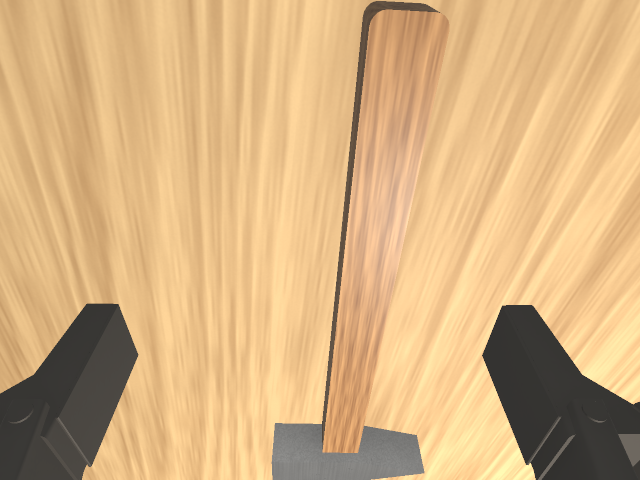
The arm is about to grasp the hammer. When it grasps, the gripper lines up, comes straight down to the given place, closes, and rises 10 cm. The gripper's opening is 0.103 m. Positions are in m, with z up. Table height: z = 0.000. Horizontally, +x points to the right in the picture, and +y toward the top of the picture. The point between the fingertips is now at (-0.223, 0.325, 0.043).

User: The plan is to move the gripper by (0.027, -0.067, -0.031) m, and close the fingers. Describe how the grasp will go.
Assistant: It's held firmly, and lifts cleanly.
